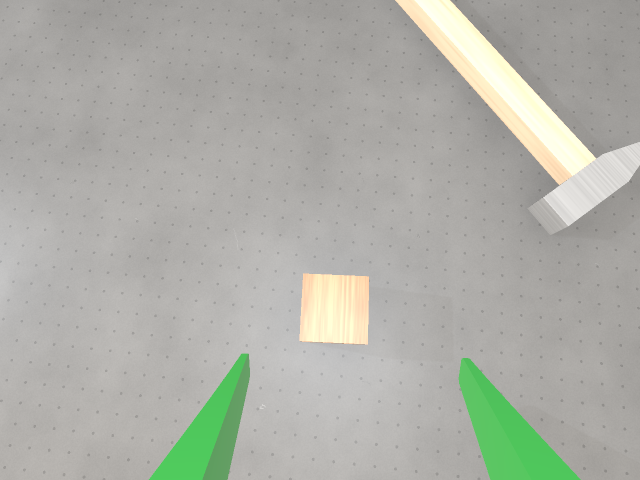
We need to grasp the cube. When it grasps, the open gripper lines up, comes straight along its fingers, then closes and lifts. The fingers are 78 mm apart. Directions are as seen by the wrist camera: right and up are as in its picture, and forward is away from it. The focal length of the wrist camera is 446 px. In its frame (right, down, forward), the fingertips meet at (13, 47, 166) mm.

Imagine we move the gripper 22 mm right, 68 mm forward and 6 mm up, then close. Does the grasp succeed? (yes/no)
no
